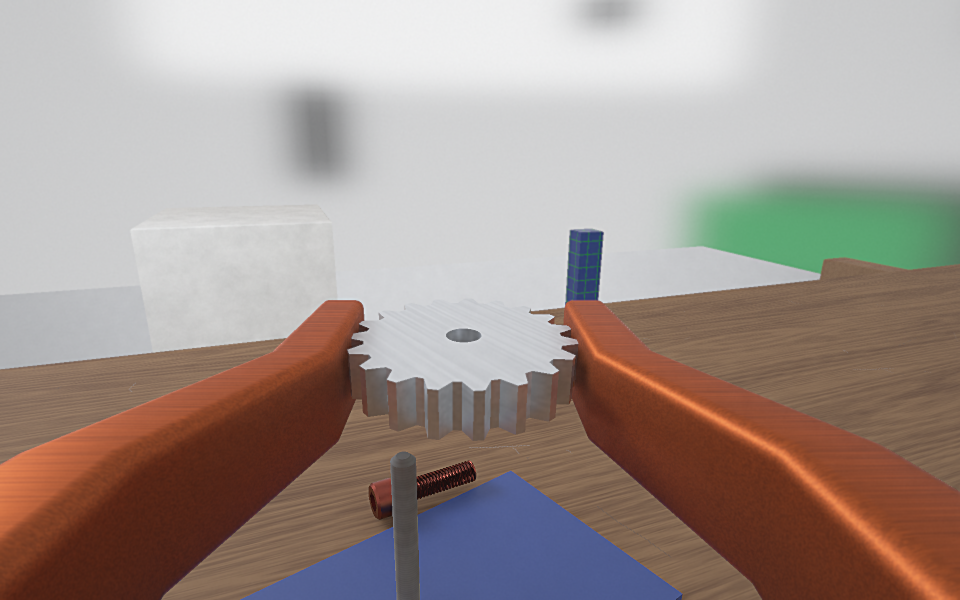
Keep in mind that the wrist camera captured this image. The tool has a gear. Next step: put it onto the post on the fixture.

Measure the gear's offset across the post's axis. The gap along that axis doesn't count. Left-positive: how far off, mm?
-13.2 mm
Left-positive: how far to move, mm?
13.2 mm
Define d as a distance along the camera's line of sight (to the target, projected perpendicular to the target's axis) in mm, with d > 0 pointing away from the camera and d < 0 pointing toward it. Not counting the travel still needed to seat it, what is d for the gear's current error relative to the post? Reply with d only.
4.3
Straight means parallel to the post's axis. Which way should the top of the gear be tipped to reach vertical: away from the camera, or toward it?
away
